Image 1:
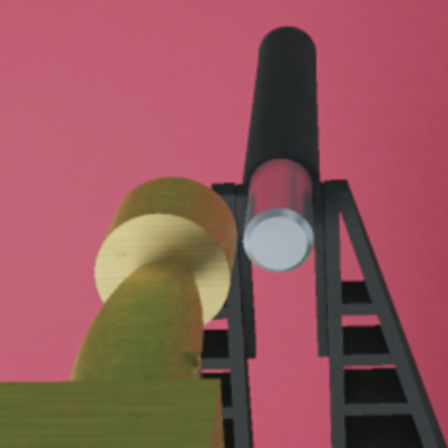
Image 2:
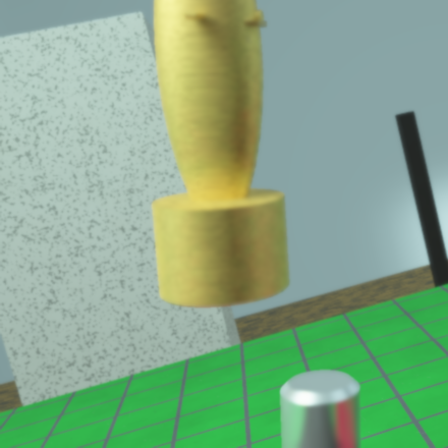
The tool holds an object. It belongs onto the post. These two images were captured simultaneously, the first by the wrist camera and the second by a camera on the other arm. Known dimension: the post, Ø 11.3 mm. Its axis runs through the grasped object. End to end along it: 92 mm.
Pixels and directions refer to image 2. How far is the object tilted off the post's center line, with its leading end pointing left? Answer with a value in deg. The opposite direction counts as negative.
-2
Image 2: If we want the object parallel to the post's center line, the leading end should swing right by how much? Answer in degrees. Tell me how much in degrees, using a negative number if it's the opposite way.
-2
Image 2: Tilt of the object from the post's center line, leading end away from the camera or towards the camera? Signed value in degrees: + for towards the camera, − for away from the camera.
0
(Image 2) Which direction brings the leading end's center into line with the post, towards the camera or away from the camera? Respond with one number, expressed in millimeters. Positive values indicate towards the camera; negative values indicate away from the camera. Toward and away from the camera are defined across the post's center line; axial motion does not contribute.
+10
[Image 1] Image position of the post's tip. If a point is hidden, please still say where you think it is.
(278, 243)
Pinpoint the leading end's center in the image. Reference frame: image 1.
(174, 234)
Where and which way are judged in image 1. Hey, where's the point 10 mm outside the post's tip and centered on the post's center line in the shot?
(277, 270)
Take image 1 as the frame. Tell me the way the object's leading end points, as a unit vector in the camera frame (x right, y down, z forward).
[0.04, -0.29, 0.96]
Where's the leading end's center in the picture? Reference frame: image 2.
(226, 289)
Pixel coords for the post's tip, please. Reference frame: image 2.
(320, 381)
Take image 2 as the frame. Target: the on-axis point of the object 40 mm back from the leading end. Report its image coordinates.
(206, 18)
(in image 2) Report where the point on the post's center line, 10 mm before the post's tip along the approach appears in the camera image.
(318, 314)
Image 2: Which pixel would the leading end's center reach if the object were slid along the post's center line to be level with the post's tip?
(229, 363)
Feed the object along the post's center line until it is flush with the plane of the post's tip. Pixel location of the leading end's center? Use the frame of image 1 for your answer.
(182, 204)
